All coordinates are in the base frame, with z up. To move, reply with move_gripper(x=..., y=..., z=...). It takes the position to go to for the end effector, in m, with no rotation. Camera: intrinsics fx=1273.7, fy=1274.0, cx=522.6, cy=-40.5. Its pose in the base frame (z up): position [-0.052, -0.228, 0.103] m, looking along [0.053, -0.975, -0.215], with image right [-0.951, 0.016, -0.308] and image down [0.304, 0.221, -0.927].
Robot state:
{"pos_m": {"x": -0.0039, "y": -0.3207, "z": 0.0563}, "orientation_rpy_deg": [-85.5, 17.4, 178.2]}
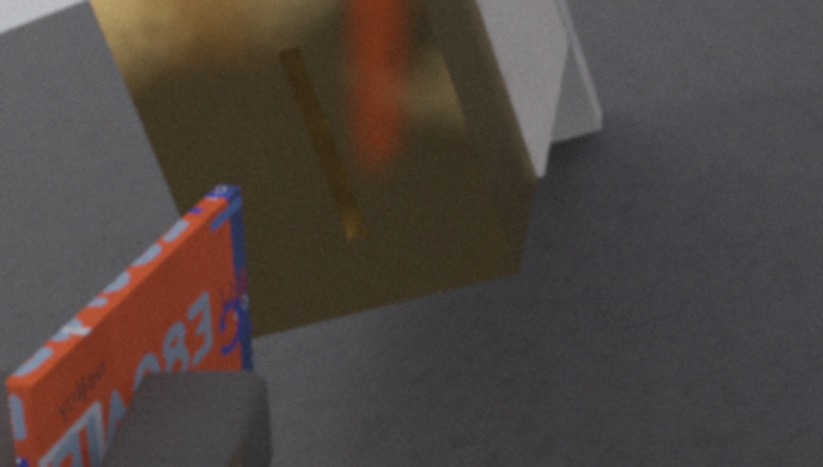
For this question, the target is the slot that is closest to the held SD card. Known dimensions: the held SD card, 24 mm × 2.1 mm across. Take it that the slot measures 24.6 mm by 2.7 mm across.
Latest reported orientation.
[-85.5, 17.4, 178.2]

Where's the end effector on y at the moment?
-0.3207

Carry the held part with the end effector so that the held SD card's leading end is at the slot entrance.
move_gripper(x=-0.0091, y=-0.3505, z=0.0590)

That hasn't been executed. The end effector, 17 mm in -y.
move_gripper(x=-0.0039, y=-0.3377, z=0.0563)
